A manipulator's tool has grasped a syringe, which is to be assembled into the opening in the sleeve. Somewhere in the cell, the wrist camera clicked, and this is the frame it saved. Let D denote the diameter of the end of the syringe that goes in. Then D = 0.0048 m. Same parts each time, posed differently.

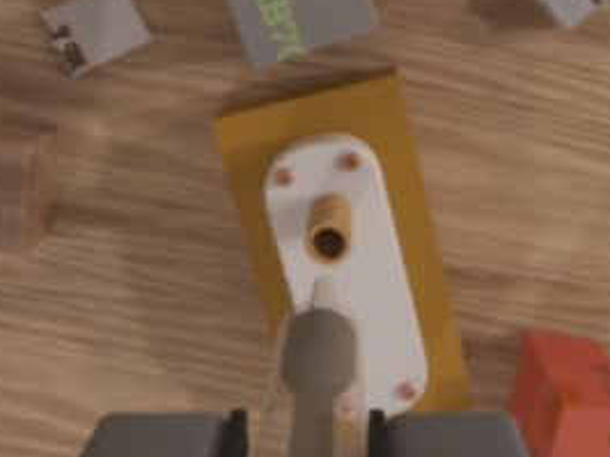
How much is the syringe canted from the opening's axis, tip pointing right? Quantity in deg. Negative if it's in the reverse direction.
0
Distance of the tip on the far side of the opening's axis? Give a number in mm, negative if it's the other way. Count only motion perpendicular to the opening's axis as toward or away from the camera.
0.0
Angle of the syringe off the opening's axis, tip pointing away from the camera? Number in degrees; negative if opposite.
0
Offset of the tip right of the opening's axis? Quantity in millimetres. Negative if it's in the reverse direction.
0.0
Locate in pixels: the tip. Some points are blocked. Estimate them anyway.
(324, 285)

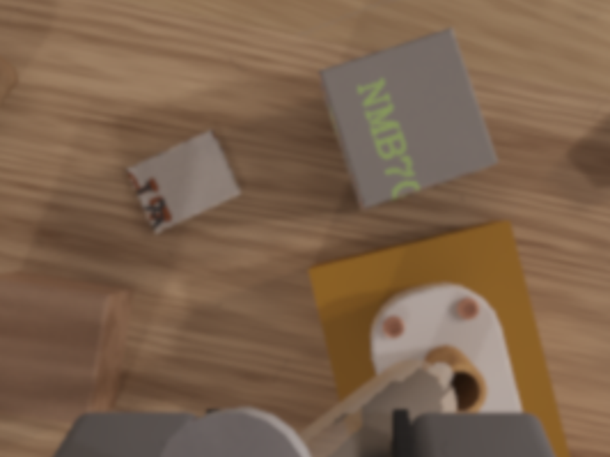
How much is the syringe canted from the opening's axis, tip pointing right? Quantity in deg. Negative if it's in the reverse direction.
17
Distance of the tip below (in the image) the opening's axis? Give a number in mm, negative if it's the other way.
-3.5
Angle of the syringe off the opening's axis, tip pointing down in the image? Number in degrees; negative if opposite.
-1
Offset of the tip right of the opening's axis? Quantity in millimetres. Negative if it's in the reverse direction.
-3.6
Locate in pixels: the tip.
(441, 373)

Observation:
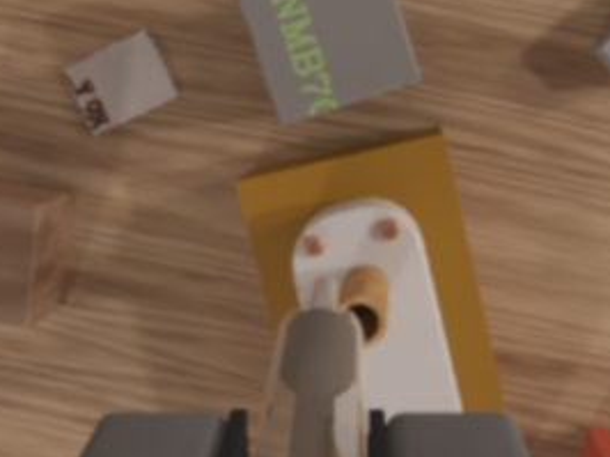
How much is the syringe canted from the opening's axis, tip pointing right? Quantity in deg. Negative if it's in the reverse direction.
-5
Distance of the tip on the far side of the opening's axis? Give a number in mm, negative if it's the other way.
-5.0
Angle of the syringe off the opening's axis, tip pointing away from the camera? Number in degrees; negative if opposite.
-4
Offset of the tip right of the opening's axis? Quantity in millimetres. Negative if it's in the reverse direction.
-7.3
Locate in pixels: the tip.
(324, 285)

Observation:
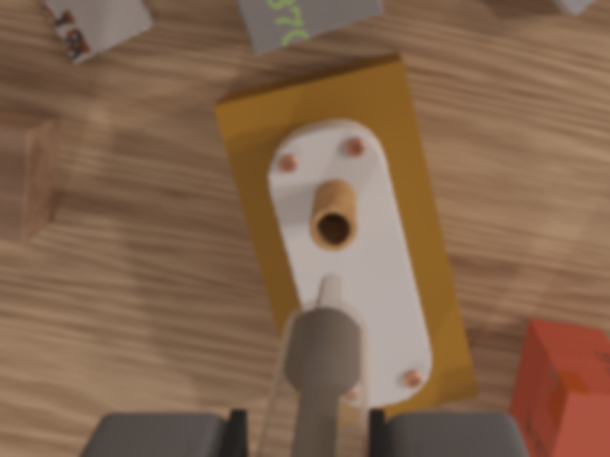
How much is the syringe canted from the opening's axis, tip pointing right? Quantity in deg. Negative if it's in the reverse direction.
1
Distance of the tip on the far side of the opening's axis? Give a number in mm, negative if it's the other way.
2.6
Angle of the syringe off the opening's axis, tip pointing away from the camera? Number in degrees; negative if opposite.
0
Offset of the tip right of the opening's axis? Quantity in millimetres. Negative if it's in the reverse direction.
0.4
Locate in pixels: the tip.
(331, 283)

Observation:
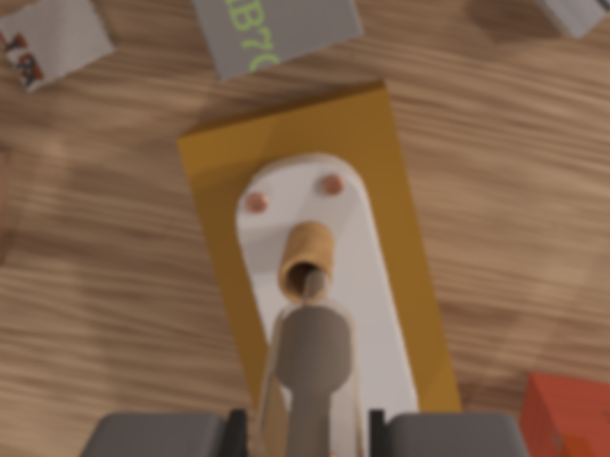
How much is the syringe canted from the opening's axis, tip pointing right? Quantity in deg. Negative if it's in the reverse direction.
-1
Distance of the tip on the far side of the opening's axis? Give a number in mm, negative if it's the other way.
-0.6
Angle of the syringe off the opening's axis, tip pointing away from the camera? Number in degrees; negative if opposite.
-2
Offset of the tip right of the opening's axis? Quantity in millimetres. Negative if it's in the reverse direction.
2.2
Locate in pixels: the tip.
(317, 280)

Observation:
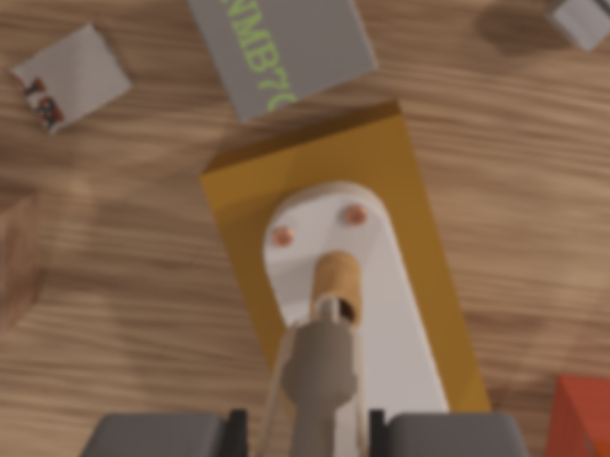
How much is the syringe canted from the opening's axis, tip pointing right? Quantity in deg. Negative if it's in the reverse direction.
1
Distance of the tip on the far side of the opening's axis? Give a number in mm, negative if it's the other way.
-3.3
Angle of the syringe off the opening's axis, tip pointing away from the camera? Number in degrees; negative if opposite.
4
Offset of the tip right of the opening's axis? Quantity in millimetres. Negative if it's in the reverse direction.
-1.6
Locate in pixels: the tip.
(327, 304)

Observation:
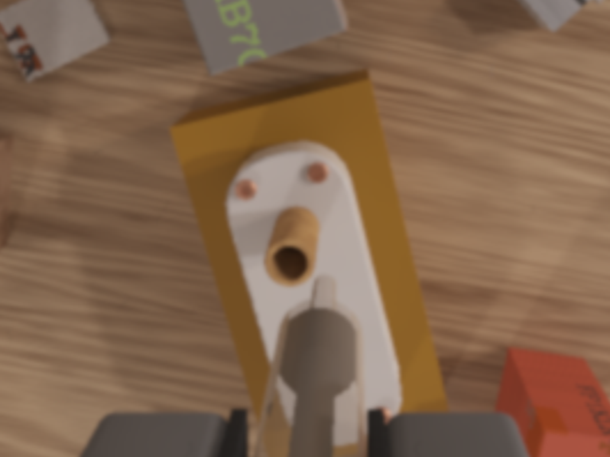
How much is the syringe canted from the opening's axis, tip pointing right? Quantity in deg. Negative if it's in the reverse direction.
0
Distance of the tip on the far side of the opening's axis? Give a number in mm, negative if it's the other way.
-1.0
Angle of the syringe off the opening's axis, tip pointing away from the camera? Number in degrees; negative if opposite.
0
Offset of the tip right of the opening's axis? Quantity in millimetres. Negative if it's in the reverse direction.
6.7
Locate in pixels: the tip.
(324, 284)

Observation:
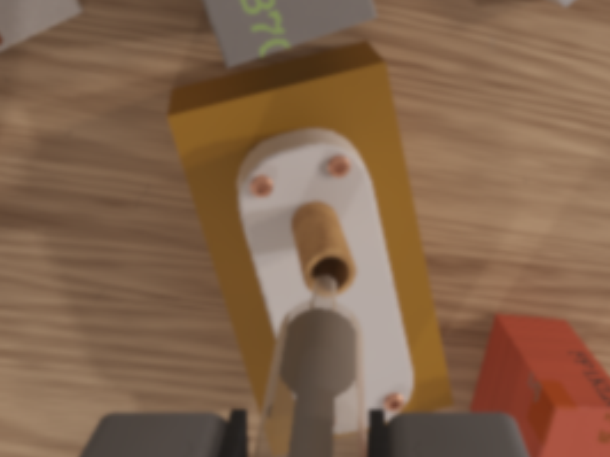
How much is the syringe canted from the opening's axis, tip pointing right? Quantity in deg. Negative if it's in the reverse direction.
7
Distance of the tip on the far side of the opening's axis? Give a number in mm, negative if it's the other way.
0.6
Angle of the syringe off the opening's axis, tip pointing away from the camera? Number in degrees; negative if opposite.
9
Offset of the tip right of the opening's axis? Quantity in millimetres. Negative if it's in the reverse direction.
-1.4
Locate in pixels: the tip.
(324, 285)
